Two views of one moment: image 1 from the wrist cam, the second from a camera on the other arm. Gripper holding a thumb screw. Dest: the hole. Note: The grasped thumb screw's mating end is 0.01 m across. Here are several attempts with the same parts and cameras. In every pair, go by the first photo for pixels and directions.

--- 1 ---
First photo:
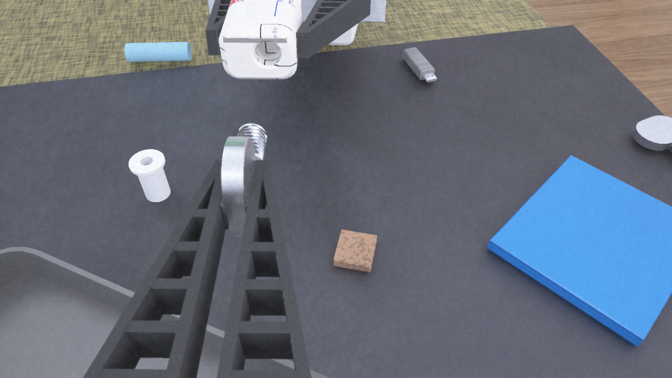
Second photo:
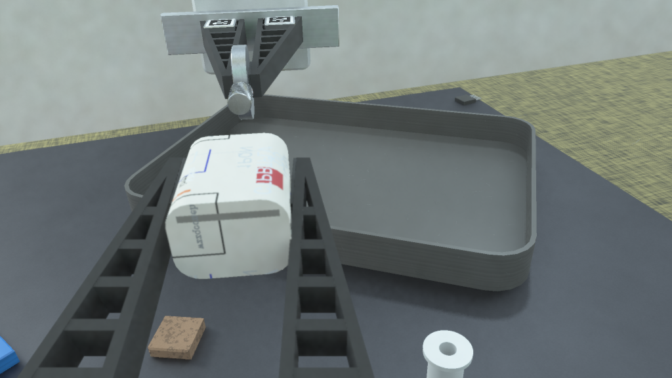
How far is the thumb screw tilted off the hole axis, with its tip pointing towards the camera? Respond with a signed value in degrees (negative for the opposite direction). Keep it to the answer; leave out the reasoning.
0
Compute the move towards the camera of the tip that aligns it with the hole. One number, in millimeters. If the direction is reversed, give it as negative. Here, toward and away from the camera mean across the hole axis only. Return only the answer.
0.0
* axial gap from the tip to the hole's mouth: 49.4 mm

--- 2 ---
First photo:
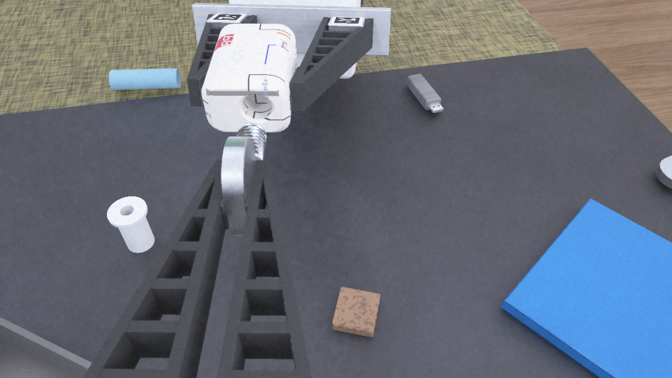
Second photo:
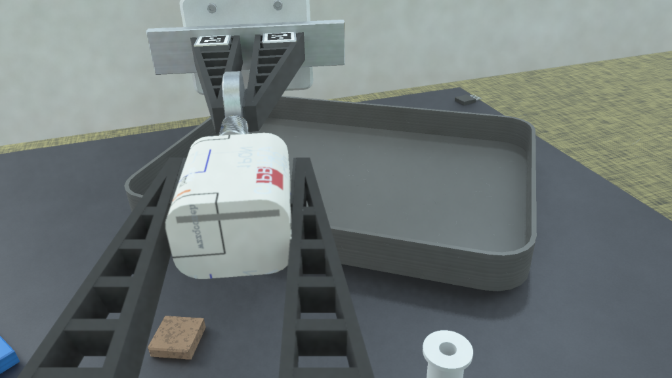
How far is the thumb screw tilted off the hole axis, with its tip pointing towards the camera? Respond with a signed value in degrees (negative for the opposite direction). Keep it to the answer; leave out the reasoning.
0
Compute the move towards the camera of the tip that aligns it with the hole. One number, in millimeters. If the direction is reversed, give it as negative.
0.0
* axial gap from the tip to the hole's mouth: 13.9 mm

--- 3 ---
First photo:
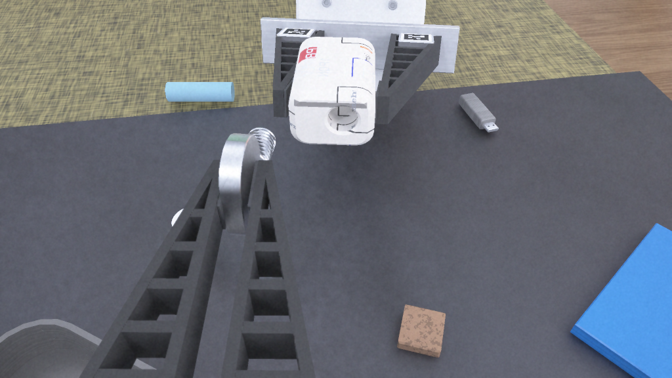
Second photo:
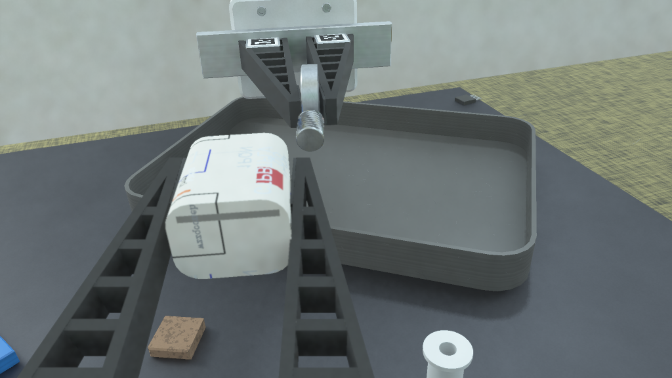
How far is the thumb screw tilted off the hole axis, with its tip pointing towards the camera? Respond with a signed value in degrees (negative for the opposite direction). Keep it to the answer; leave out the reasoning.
-3
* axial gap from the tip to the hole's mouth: 12.2 mm

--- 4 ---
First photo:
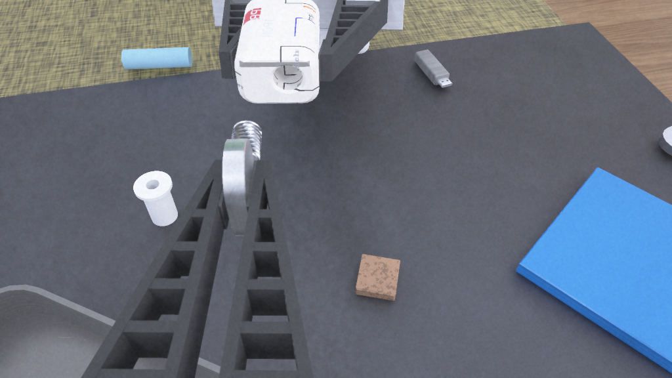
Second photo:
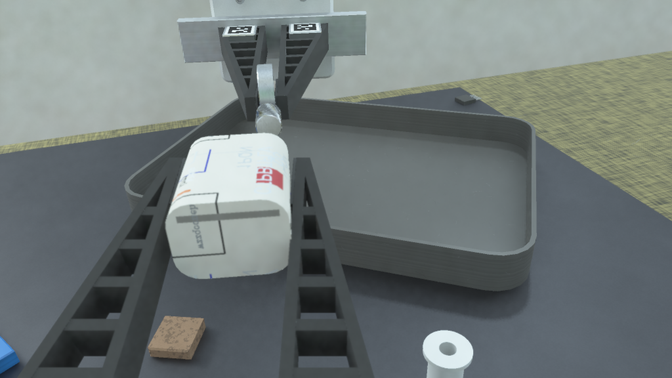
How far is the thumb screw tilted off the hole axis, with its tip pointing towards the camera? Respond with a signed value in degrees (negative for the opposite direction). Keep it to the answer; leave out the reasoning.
+2
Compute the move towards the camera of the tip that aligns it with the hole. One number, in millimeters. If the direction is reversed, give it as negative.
+3.1
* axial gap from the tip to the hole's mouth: 27.3 mm

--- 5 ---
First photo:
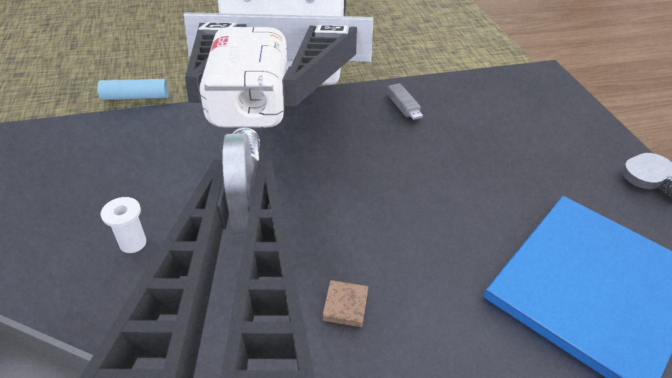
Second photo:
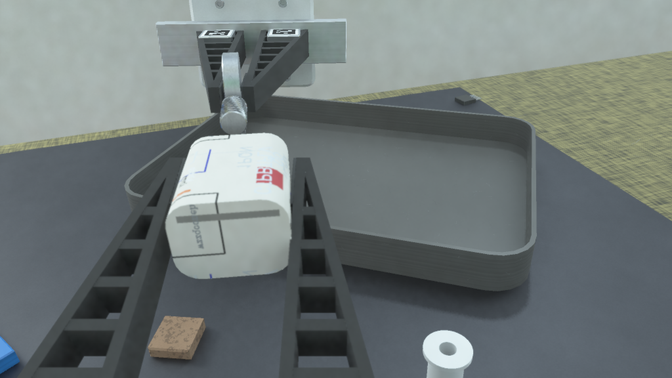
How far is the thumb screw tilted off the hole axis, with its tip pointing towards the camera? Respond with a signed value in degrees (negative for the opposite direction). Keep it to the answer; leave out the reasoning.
-4
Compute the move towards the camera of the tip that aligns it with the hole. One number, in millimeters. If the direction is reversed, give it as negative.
-2.4
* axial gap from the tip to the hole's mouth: 25.0 mm
